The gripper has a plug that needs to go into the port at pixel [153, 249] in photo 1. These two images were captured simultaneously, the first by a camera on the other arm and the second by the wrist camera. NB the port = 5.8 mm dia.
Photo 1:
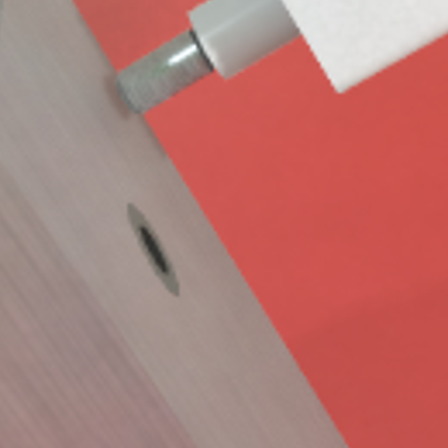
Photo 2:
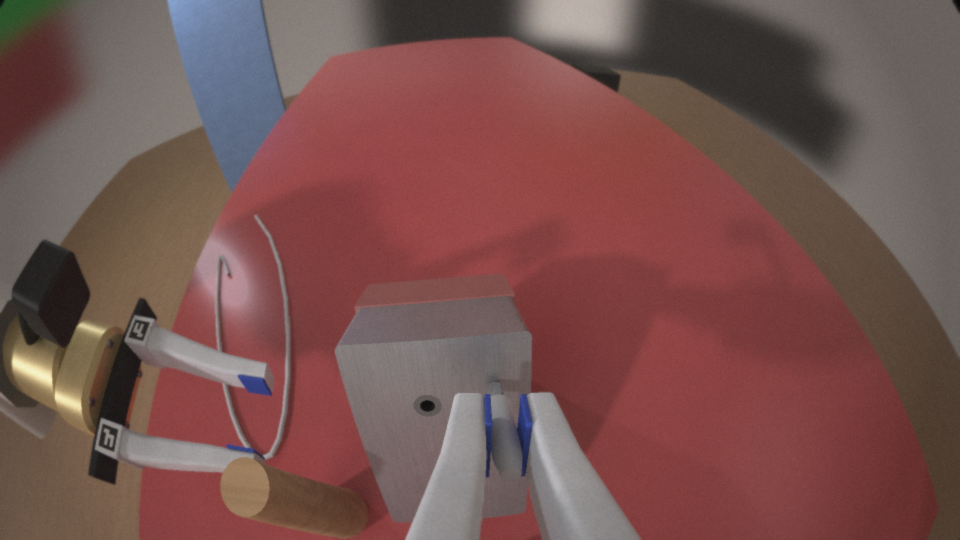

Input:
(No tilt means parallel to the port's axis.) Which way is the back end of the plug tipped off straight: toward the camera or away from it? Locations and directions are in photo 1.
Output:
The back end is tipped toward the camera.

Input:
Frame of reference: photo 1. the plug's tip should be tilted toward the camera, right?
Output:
yes

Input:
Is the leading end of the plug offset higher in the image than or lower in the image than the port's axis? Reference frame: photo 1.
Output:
higher

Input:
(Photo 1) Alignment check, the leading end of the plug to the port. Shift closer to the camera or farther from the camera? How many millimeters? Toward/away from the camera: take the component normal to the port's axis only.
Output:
closer, 21.6 mm

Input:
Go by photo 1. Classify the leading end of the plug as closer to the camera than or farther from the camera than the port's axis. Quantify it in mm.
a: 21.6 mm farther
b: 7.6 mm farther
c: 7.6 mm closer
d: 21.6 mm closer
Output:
a

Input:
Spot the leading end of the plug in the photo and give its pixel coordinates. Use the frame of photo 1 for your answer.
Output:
(124, 96)

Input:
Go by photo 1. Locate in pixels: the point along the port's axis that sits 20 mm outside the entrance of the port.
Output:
(328, 152)

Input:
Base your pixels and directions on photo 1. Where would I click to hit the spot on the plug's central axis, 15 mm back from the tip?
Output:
(239, 27)

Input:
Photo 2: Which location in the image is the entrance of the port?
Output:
(427, 406)

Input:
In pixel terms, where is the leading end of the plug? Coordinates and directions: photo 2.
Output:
(494, 386)

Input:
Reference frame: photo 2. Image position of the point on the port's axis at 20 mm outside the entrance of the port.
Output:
(425, 442)

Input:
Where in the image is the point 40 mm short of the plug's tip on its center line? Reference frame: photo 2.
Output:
(509, 466)

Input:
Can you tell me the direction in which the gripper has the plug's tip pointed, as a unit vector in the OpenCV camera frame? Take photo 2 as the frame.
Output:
[-0.06, -0.27, 0.96]

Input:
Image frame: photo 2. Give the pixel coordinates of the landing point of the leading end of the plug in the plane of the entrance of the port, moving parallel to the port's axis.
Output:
(493, 384)

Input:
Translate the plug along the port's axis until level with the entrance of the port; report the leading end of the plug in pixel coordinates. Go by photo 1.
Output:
(113, 103)
